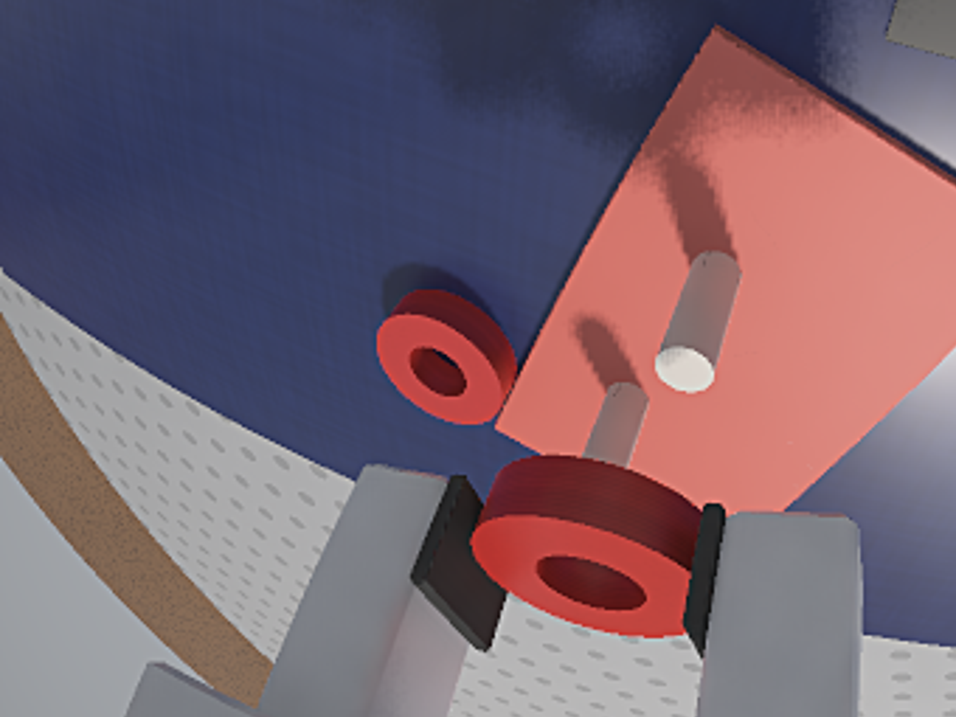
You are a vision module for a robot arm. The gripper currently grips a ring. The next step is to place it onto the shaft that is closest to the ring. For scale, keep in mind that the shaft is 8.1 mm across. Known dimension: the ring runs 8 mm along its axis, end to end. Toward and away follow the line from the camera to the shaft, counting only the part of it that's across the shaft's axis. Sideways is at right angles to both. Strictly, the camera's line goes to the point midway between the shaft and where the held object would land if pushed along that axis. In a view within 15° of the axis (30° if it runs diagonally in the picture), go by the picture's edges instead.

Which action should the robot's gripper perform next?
Tilt the ring's back end 4 degrees nearer to the camera, pivoting on its leading end. Shift the ring 3.3 mm to the right and 3.8 mm nearer to the camera. Then guide it straight on.
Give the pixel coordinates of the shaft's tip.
(684, 370)
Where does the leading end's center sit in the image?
(606, 525)
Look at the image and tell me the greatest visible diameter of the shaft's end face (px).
61 px
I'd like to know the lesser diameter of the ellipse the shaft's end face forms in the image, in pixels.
42 px
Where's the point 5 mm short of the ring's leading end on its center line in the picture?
(596, 562)
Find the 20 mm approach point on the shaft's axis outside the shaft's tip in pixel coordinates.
(648, 485)
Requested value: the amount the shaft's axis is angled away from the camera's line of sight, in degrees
46 degrees
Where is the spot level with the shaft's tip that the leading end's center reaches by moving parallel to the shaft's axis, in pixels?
(655, 380)
